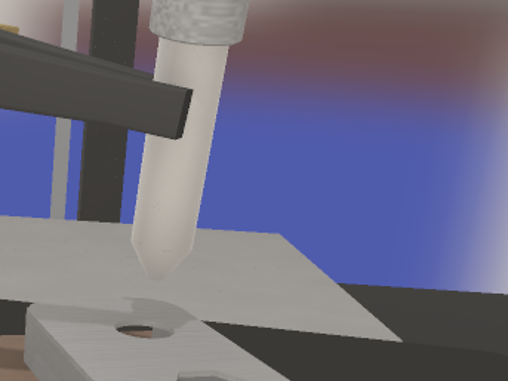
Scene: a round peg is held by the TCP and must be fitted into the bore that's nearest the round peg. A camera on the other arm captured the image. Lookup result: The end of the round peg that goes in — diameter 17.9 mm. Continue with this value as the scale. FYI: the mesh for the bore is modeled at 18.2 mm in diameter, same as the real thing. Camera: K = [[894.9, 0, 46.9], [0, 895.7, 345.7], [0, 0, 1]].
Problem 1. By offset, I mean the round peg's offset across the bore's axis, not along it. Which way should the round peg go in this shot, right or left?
It should go left.
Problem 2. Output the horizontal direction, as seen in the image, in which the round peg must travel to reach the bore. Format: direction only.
left
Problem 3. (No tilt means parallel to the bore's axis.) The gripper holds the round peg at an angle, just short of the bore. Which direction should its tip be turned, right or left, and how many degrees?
Right, 3 degrees
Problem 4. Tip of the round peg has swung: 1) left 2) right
1
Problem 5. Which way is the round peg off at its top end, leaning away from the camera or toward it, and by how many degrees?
Toward the camera, 13°
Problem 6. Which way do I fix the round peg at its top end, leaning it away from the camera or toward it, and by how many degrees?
Away from the camera, 13°
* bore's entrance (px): [144, 329]
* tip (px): [156, 276]
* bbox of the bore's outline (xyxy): [114, 320, 174, 338]
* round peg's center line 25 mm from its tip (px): [169, 197]
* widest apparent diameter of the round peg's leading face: 18 px
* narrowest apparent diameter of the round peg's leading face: 8 px
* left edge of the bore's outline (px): [114, 326]
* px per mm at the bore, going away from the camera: 1.0
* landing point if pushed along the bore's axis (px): [150, 329]
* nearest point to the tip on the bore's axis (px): [149, 276]
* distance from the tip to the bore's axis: 1.9 mm
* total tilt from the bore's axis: 13 degrees
